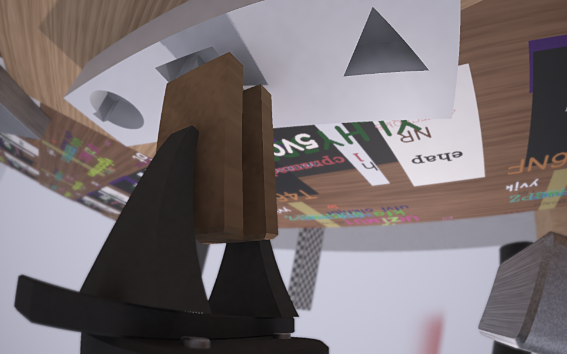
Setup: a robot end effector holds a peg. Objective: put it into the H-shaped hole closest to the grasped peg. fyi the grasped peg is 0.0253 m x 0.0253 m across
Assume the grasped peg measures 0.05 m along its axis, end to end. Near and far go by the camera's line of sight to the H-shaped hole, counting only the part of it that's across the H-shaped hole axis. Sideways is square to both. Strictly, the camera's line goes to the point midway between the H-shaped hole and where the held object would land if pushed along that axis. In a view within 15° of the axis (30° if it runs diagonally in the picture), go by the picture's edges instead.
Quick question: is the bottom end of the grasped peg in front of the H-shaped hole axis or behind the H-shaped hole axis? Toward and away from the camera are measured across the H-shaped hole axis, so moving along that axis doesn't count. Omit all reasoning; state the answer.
In front
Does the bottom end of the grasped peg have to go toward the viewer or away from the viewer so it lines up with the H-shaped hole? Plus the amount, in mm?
10.6 mm away
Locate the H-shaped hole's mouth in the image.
(203, 84)
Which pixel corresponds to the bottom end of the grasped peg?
(220, 85)
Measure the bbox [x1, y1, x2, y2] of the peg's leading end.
[173, 55, 264, 108]
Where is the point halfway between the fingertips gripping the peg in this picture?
(220, 160)
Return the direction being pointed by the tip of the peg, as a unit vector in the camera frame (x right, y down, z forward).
[-0.06, -0.95, 0.31]
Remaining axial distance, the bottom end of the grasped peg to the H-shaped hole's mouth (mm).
5.8 mm
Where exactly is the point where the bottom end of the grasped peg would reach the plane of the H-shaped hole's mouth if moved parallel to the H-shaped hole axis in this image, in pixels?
(225, 73)
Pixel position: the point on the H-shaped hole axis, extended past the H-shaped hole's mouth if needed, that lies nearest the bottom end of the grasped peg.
(197, 95)
